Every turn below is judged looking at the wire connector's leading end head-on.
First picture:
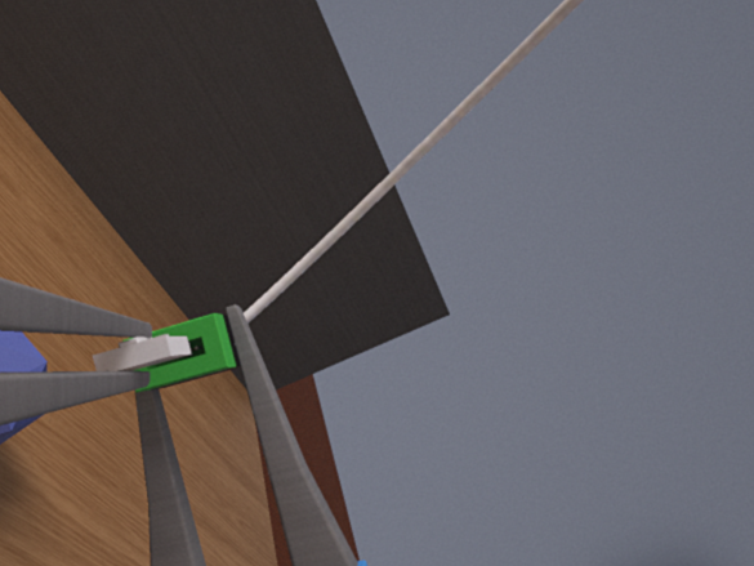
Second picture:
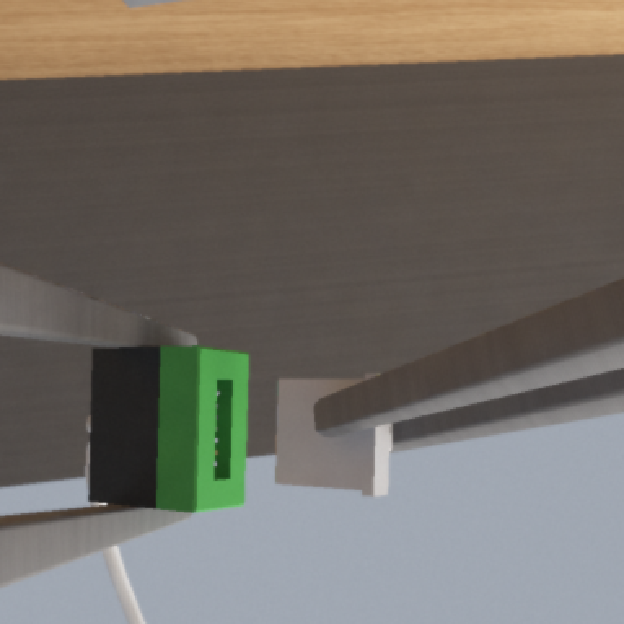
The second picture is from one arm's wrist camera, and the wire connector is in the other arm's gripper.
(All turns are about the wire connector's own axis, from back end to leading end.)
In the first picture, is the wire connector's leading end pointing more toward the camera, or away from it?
Away

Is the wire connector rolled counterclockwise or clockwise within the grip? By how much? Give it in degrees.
Clockwise, 18°

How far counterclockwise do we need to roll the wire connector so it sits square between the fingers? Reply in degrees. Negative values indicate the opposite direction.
18
